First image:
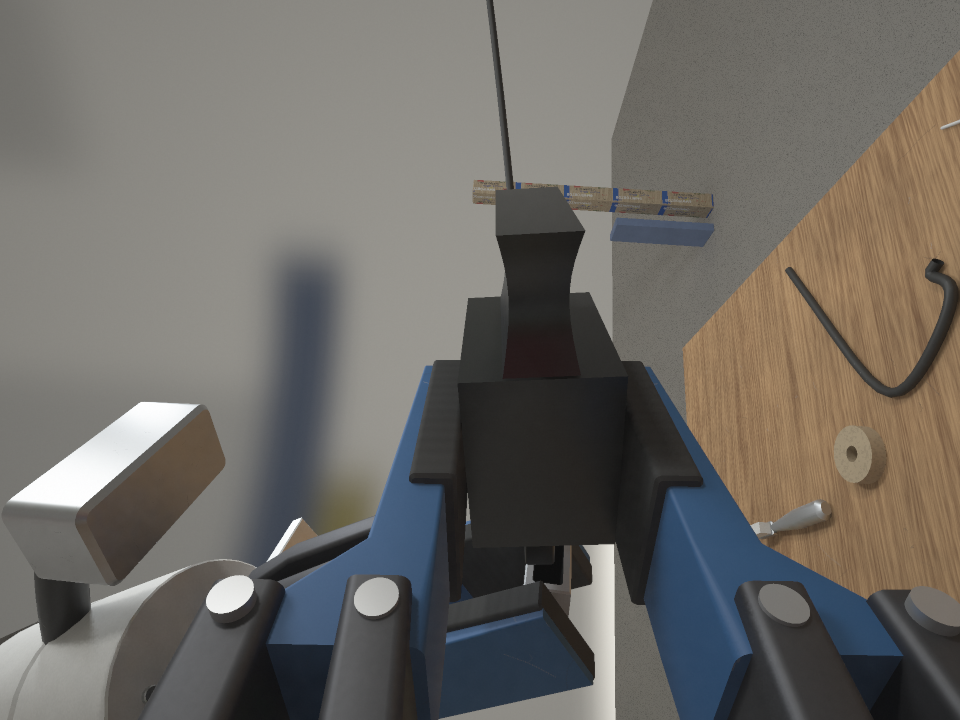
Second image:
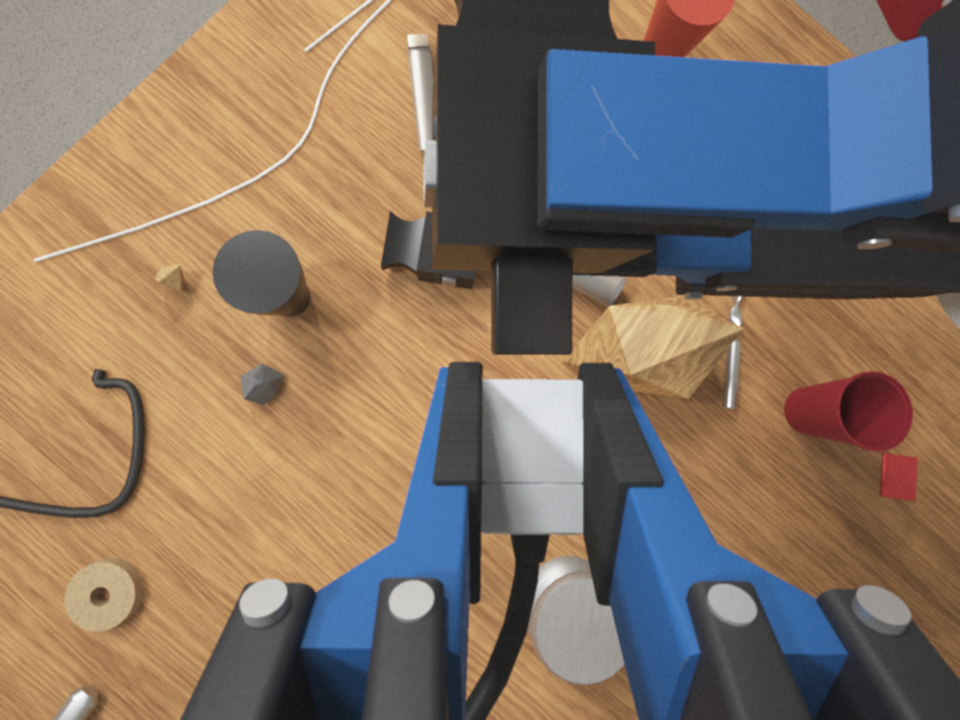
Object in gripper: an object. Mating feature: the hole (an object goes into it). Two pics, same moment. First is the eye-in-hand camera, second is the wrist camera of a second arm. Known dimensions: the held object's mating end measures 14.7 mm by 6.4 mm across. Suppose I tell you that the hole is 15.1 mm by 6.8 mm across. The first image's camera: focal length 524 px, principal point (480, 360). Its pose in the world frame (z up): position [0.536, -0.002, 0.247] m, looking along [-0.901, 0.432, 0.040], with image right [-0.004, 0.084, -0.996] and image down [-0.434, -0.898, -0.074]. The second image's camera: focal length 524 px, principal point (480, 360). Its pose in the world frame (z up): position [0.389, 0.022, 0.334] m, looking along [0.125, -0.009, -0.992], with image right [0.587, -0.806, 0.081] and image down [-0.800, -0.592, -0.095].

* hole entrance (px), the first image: (549, 556)
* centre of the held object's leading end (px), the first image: (537, 540)
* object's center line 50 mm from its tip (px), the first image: (534, 346)
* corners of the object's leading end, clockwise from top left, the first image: (522, 518), (547, 517), (553, 564), (525, 564)
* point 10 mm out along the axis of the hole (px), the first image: (551, 525)
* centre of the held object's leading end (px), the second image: (531, 354)
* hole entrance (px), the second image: (530, 379)
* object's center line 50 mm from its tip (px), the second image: (531, 92)
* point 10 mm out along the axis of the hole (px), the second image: (530, 329)
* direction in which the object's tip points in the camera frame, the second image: [0.00, 1.00, 0.01]
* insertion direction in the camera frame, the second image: [-0.01, 1.00, -0.04]
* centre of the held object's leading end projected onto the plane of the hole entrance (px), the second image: (530, 379)
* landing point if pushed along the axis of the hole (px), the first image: (536, 554)

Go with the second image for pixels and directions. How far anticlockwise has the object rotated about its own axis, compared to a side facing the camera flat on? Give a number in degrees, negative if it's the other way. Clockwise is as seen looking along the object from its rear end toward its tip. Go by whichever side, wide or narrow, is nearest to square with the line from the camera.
13

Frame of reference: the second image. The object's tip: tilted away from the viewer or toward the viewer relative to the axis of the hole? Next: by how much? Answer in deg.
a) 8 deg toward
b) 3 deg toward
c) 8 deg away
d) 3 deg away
d

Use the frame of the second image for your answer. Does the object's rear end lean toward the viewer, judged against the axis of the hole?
yes

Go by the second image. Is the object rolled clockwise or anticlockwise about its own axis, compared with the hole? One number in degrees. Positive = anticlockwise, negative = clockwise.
8

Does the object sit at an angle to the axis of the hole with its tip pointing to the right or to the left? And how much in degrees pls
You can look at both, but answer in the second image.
0 deg

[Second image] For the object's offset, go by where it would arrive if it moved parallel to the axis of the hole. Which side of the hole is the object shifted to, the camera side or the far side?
The camera side, 3.0 mm.

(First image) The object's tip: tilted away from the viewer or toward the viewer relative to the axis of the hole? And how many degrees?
0 deg
